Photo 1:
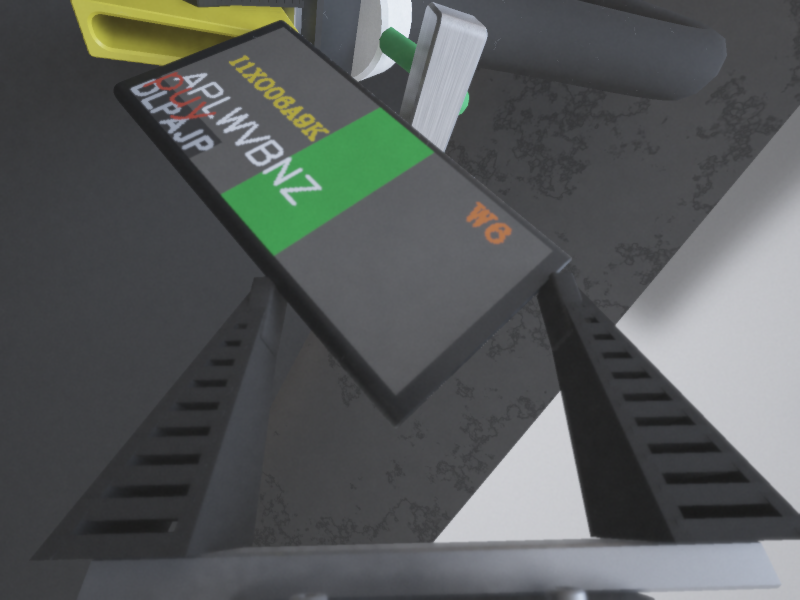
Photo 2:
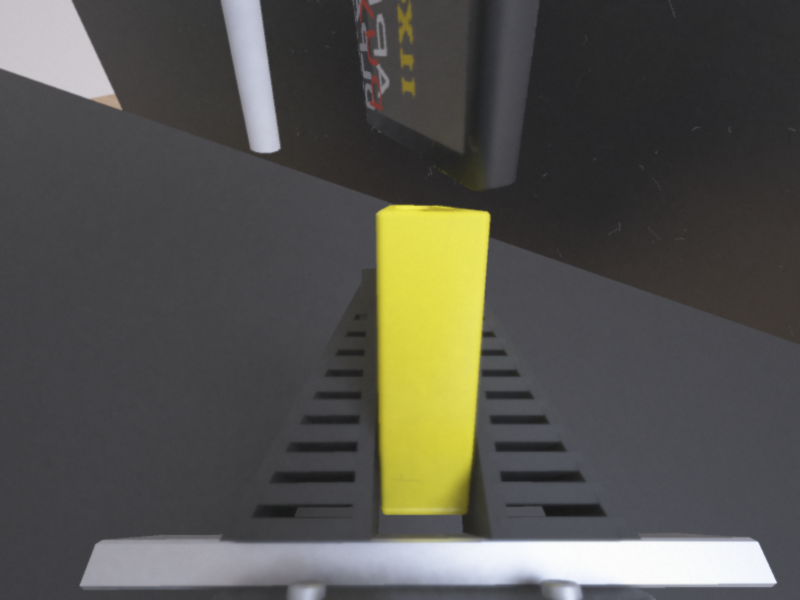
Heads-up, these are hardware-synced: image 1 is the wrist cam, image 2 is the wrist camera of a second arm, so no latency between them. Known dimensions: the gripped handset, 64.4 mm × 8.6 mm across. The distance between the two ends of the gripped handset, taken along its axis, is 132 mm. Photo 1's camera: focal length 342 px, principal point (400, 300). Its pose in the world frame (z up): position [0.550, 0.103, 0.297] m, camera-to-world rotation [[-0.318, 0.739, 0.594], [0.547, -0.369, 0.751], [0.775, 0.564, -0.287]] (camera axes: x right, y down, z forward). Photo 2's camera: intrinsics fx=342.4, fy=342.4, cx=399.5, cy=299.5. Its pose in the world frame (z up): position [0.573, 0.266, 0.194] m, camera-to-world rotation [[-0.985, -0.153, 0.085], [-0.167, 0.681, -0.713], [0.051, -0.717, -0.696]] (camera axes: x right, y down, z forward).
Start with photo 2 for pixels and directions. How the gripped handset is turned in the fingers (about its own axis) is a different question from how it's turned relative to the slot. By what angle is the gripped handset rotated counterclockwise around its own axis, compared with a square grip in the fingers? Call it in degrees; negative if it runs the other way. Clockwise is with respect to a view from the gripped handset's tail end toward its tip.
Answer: -5
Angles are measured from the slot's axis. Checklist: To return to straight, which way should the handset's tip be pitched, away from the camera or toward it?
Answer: The tip should be pitched 22° toward the camera.
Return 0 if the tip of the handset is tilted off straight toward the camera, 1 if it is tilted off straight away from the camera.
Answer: 1
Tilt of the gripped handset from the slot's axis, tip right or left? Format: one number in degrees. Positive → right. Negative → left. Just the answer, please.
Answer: 3
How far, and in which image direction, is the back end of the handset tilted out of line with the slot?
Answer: 3° to the left
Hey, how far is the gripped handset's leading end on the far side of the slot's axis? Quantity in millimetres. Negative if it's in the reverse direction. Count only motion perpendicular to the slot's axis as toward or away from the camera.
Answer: 0.0
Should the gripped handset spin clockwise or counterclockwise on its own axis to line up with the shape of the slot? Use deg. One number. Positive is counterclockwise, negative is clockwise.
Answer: -19
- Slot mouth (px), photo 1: (206, 47)
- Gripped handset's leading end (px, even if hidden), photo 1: (210, 61)
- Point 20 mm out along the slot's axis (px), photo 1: (212, 69)
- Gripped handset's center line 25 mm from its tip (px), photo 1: (250, 100)
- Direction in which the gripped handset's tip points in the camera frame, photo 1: [-0.67, -0.69, 0.26]
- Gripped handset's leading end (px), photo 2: (420, 145)
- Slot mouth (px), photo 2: (418, 207)
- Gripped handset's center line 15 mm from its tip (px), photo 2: (417, 65)
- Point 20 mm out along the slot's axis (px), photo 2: (420, 113)
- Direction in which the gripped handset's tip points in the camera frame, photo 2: [0.08, 0.79, 0.61]
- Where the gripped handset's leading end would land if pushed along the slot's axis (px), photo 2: (419, 207)
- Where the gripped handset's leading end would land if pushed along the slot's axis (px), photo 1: (206, 47)
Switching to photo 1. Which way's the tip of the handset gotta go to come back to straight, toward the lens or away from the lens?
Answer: Away
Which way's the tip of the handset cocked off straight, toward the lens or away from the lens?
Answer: Toward
